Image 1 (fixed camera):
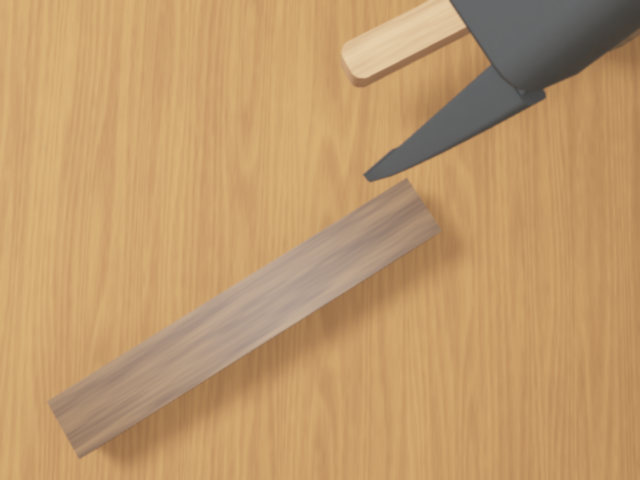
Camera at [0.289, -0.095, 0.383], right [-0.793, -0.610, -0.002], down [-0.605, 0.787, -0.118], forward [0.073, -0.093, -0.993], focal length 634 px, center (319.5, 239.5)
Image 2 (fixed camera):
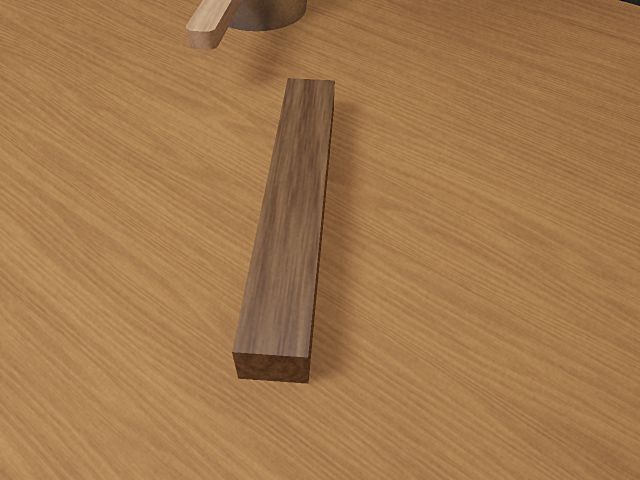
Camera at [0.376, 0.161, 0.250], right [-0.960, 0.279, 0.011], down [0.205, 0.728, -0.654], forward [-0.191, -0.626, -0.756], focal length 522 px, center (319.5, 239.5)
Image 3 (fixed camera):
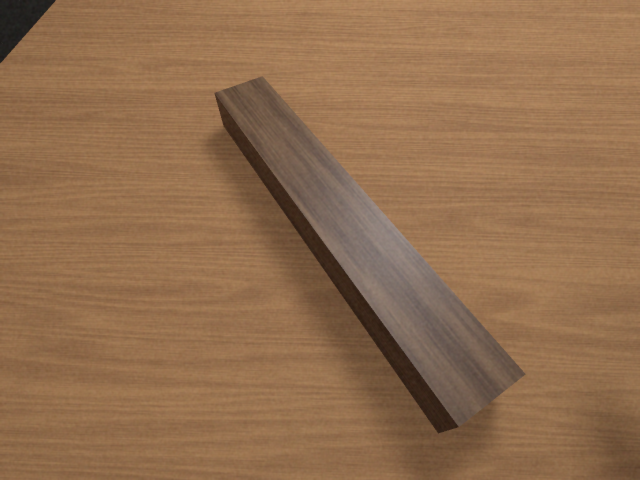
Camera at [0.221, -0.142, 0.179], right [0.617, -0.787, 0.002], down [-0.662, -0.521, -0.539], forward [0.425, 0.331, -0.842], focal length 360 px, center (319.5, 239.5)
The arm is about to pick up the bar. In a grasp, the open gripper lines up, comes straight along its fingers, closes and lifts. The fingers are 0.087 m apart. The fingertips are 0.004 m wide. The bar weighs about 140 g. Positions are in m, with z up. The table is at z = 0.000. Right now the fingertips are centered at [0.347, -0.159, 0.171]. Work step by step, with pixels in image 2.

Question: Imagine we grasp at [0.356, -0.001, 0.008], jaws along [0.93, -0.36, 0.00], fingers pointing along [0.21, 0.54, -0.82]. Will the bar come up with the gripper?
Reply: Open fingertips: [191, 299] and [347, 311]
Their height above the table: 0.008 m
Way in: clear.
The fingers overlap it by 0.025 m from their tips.
Width at the pads: 0.035 m
Once gripped, the pads press on it head-on.
Weight: about 140 g
Center of mass: [296, 200]
The pads can hold that.
Answer: Yes.
